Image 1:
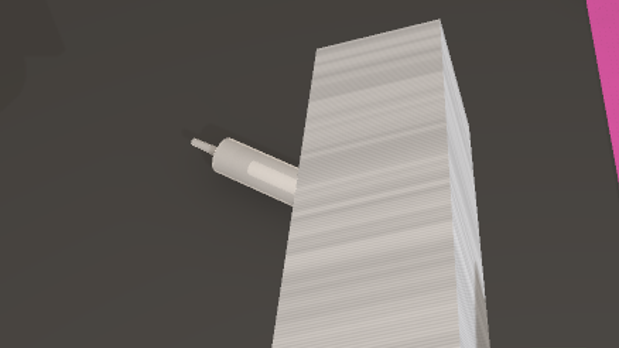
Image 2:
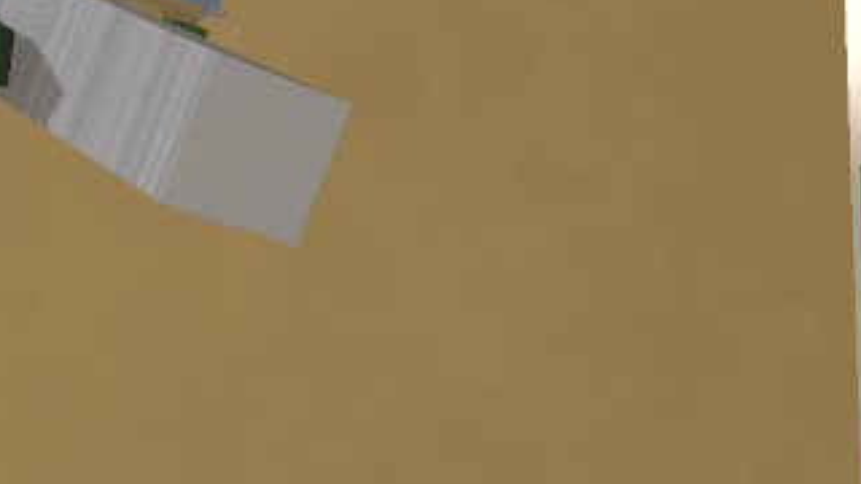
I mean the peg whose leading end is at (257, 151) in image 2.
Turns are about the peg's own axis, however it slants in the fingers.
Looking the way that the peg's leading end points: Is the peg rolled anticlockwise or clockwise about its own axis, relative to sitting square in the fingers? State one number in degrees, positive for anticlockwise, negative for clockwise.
14
